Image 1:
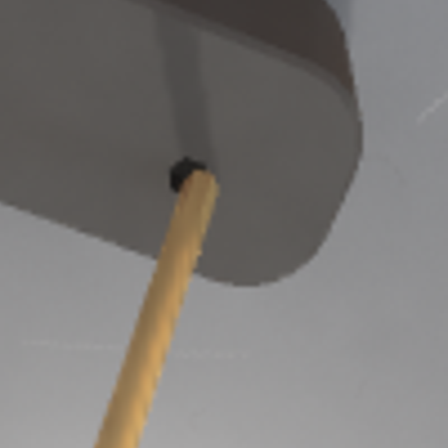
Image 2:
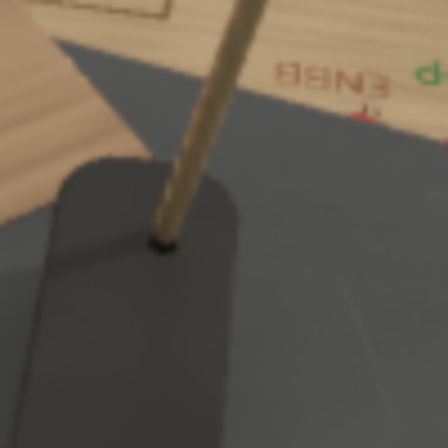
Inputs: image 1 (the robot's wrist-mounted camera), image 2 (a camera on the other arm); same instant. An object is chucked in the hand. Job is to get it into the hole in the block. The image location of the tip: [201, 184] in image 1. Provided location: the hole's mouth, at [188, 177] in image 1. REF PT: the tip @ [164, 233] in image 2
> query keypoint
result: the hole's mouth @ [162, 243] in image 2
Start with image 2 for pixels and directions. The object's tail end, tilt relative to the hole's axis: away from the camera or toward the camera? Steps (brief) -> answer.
Tip at [164, 233]
30 mm back along its center line: [209, 113]
If it were straight, that would be at [185, 85]
The difference has a component of 21.2 px toward the camera
At about 5.31 px/mm, that's 21.2 / 5.31 = 4.0 mm
Its tail end leans asin(4.0 / 30) = 8° that way, so its tip points away from the camera
=> toward
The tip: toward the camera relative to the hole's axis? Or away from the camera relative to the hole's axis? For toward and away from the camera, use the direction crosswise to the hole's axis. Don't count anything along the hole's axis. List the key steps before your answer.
Image 2: tip at [164, 233], hole at [162, 243]
Image 1: tip at [201, 184], hole at [188, 177]
Let g be the gap along the axis, d the offset away from image 2's camera, and s the offset to the right in image 2
s ≈ 0.0 mm
In image 2 it looks 1.5 mm out along the axis: 0.65 g + 0.76 d = 1.5
In image 1 it looks 1.4 mm across the axis (right is positive): 0.91 d - 0.41 s = 1.4
Solving: g = 0.5 mm, d = 1.5 mm
=> away
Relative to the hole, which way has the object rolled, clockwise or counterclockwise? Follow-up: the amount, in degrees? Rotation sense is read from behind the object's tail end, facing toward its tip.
Hard to tell from this view: probably between 17° clockwise and 15° counterclockwise. I'd look again from closer, or from another side.
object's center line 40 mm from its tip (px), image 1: [138, 377]
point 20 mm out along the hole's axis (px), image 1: [190, 257]
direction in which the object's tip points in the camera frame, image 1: [0.13, -0.67, 0.73]
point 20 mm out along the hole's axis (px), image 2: [176, 148]
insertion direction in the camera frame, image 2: [-0.01, 0.75, 0.66]
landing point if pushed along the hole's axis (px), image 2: [164, 234]
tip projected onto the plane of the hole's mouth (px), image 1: [201, 183]
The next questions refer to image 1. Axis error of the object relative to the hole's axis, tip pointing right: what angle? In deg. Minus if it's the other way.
10
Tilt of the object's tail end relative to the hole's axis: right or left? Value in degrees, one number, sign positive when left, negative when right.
10
